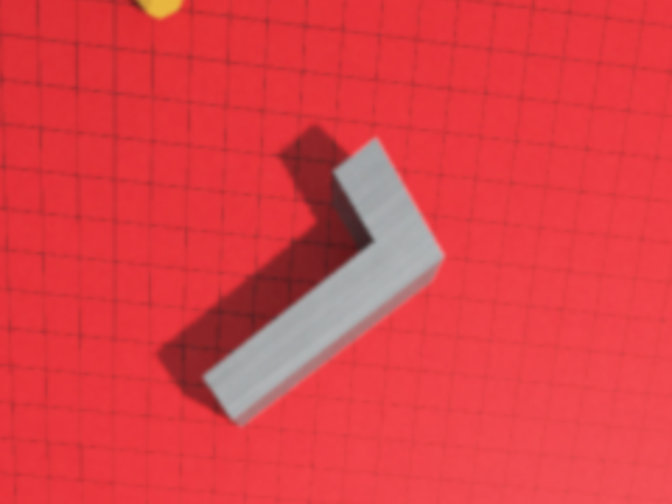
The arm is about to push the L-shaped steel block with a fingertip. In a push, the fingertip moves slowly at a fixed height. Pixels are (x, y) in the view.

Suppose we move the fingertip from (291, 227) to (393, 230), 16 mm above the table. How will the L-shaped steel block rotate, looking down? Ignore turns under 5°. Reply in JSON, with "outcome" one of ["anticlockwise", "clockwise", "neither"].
{"outcome": "clockwise"}
